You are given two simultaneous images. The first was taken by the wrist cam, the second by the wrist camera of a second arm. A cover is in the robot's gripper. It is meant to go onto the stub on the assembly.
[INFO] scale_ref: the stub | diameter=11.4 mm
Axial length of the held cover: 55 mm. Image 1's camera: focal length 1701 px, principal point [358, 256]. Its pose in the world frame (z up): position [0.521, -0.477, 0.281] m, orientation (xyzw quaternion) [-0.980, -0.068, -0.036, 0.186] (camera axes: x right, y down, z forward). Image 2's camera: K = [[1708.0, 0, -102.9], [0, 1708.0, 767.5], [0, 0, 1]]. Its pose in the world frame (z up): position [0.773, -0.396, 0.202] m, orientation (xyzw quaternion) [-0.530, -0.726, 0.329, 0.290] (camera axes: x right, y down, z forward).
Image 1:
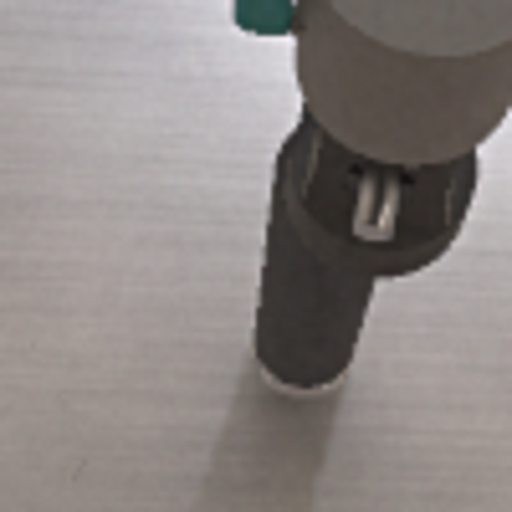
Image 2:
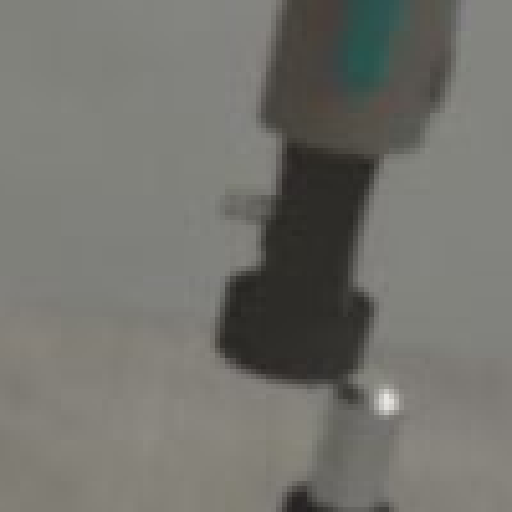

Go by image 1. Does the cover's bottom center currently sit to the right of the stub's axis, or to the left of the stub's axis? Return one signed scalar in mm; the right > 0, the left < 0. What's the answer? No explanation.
4.9
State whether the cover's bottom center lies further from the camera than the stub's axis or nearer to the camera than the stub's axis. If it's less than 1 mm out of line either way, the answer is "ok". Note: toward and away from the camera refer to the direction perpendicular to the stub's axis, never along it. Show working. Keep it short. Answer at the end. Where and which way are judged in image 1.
Image 1: bottom at [376, 194], stub at [355, 101]
Image 2: bottom at [286, 354], stub at [373, 380]
Let g be the gap along the axis, d the offset away from image 1's camera, and s the offset to the right in image 1
s ≈ 4.9 mm
In image 1 it looks -10.0 mm out along the axis: 0.45 g + 0.89 d - 0.02 s = -10.0
In image 2 it looks 1.2 mm out along the axis: 0.92 g - 0.02 d - 0.39 s = 1.2
Solving: g = 3.1 mm, d = -12.7 mm
=> nearer
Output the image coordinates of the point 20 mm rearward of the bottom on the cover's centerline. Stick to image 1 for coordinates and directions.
[394, 118]
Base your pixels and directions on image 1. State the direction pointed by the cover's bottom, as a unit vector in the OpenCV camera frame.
[-0.08, 0.37, 0.93]
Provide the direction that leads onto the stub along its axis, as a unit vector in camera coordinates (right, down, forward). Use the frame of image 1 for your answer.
[-0.10, 0.36, 0.93]
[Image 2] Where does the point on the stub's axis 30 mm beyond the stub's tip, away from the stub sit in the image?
[426, 177]
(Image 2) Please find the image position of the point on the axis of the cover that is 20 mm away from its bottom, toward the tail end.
[318, 219]
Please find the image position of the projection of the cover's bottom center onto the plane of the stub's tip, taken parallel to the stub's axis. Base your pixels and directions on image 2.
[282, 374]
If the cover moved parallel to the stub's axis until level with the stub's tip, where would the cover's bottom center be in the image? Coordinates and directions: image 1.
[373, 204]
